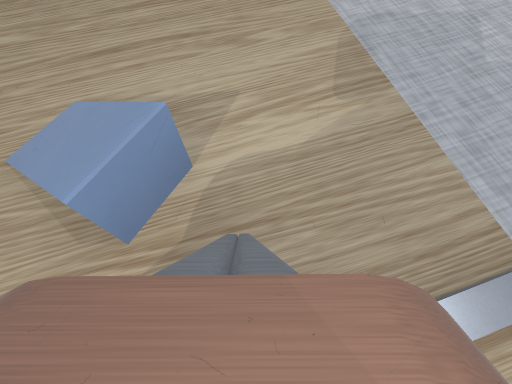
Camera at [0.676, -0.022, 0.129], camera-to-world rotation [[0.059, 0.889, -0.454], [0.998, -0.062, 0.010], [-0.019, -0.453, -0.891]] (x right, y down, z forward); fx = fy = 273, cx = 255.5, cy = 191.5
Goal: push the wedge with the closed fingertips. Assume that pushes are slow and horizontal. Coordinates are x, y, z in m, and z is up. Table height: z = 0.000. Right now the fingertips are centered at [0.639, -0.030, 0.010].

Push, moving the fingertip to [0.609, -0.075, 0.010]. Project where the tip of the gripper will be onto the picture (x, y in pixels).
[147, 186]

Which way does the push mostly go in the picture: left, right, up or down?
left

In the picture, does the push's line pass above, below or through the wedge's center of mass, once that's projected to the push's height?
Through it

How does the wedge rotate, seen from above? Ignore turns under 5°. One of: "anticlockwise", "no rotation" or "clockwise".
no rotation

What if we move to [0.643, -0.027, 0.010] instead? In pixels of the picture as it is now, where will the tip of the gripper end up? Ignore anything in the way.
[244, 248]

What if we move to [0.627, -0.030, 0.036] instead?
[232, 188]
